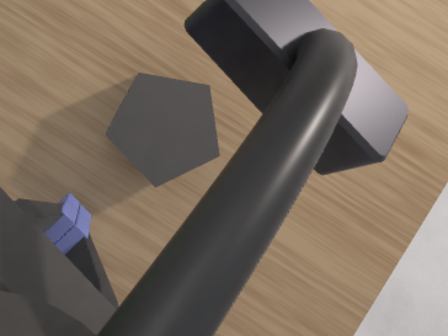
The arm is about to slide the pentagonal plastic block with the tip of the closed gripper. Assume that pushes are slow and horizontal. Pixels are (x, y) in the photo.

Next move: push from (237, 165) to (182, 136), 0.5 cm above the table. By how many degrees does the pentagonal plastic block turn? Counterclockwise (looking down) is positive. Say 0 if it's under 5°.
0
